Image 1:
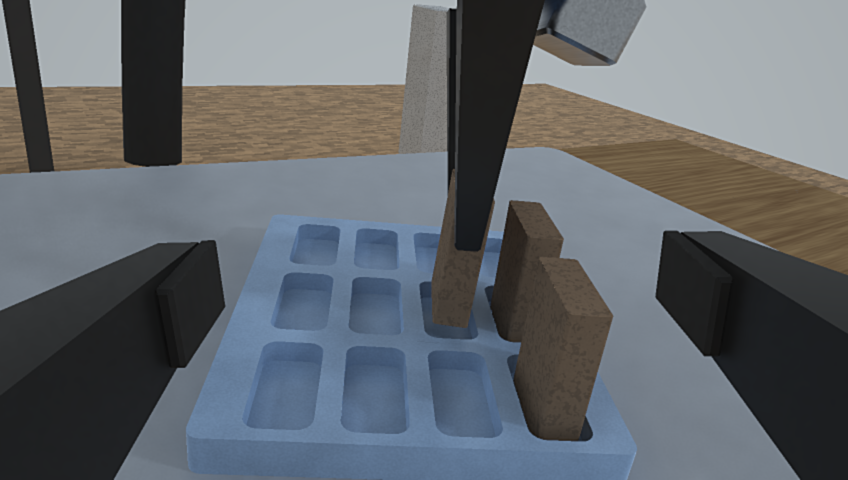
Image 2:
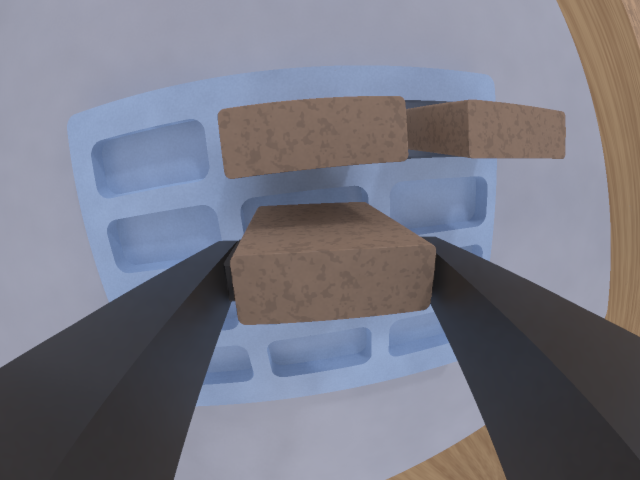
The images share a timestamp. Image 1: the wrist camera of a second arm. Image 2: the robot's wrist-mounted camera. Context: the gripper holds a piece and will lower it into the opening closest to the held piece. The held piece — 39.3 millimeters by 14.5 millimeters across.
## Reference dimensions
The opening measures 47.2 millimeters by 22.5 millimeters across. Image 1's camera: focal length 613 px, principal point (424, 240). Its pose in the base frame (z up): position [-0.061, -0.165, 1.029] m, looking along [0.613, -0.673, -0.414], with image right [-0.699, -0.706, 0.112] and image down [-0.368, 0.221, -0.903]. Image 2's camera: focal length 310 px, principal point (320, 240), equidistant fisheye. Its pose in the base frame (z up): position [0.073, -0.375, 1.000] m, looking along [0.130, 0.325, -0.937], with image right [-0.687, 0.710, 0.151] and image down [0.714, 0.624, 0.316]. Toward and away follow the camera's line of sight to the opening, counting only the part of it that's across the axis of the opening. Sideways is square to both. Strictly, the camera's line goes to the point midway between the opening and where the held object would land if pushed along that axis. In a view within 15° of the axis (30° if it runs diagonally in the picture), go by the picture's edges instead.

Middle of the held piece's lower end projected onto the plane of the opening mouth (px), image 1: (447, 310)

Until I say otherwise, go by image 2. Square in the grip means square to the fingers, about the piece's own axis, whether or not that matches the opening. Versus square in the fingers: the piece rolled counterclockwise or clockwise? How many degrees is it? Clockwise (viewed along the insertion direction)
0°
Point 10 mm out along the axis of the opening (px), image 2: (310, 229)
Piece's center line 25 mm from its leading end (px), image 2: (321, 243)
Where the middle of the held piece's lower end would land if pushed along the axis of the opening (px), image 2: (312, 221)

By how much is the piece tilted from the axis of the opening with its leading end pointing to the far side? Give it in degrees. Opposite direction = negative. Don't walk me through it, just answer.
4

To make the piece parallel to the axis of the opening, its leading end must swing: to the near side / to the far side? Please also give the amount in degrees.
4° to the near side
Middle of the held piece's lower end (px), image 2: (313, 223)
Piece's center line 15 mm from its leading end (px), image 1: (454, 272)

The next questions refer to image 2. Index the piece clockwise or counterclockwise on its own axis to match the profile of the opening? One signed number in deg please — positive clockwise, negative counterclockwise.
-4

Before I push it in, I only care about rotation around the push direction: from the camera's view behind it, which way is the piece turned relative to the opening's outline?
Clockwise
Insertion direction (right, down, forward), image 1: [-0.11, 0.90, 0.41]
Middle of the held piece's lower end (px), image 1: (448, 303)
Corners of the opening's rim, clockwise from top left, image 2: (238, 199), (367, 184), (370, 241), (247, 258)

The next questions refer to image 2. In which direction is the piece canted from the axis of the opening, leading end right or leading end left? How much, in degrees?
1° right
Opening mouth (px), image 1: (447, 308)
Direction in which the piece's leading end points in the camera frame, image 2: [-0.11, -0.27, 0.96]
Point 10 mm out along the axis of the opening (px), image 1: (449, 288)
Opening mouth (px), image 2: (307, 221)

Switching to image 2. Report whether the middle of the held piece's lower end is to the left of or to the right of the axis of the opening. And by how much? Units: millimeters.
1.7 mm right

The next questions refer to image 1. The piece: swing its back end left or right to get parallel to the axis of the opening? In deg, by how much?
3° left

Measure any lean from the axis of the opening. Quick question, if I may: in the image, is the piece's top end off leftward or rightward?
It is off 3° rightward.
